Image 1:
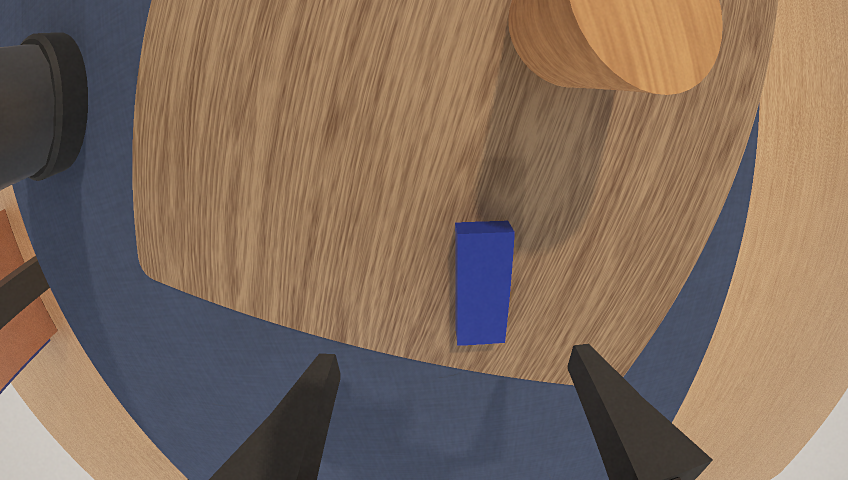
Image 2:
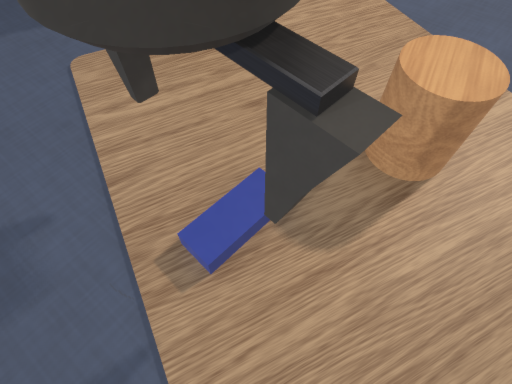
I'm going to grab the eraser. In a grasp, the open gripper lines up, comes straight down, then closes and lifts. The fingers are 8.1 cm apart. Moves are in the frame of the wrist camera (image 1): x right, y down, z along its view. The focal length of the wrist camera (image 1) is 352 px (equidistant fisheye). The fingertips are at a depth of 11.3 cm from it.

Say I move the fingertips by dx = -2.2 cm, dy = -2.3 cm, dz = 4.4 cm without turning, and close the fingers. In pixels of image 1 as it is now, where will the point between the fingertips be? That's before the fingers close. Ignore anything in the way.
(399, 282)

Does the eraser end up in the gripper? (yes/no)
no

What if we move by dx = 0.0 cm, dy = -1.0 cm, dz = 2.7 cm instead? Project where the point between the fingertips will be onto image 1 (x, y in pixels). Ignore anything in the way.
(451, 319)

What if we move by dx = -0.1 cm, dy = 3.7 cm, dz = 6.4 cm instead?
(442, 387)

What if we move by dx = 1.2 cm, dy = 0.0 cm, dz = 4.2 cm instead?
(474, 332)

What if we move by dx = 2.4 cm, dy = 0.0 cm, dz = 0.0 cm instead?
(525, 361)

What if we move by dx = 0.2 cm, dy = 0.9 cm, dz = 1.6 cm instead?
(458, 371)

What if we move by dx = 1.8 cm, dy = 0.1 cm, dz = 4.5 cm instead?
(486, 332)
